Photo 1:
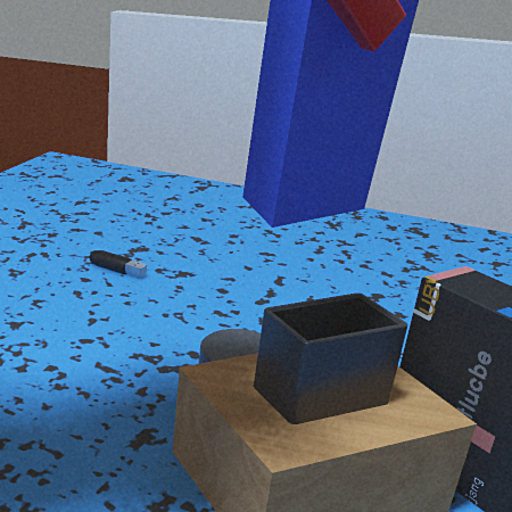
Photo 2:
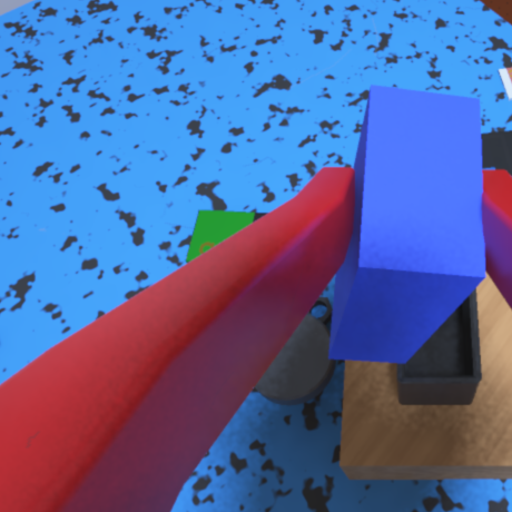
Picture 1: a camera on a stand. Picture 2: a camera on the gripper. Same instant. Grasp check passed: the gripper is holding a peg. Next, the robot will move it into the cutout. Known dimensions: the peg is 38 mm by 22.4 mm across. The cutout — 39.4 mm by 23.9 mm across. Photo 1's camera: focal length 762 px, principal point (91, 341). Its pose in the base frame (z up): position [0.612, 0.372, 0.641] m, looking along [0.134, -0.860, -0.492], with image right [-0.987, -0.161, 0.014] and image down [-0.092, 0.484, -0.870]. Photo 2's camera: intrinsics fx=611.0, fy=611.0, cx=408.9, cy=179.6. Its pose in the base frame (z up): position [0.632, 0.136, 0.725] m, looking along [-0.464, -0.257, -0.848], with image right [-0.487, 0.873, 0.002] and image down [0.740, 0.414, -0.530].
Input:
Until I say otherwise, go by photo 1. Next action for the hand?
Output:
Swing the peg's rear end 2° left and 11° away from the camera, pivoting on its lower end. Shift the peg 18 mm right and 14 mm toward the camera. Then push it straight in.
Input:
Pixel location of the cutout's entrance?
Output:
(335, 316)
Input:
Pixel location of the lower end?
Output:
(302, 203)
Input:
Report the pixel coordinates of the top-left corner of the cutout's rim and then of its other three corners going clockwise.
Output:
(272, 309), (359, 295), (399, 322), (308, 339)
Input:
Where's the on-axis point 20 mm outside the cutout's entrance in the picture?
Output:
(344, 266)
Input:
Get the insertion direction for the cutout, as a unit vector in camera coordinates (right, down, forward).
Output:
[-0.01, 0.87, 0.49]
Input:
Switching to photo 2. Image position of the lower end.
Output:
(370, 297)
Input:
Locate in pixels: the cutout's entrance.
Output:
(437, 319)
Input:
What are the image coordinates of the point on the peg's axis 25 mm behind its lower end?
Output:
(382, 271)
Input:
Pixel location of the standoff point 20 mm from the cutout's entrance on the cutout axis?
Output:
(440, 299)
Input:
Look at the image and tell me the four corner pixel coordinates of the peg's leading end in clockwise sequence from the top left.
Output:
(338, 236), (408, 242), (405, 363), (328, 358)
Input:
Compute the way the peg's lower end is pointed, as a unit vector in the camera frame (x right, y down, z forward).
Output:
[-0.18, 0.45, 0.88]
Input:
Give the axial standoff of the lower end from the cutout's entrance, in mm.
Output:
37 mm
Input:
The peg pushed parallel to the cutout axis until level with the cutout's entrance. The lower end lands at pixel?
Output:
(376, 335)
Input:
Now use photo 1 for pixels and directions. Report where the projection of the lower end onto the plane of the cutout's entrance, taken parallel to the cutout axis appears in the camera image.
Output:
(288, 293)
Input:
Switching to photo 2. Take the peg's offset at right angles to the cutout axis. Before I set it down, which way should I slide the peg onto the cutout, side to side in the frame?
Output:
Right
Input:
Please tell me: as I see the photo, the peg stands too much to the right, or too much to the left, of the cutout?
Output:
Too much to the left
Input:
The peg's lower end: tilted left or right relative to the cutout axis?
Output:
Left
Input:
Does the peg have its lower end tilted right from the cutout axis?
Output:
No
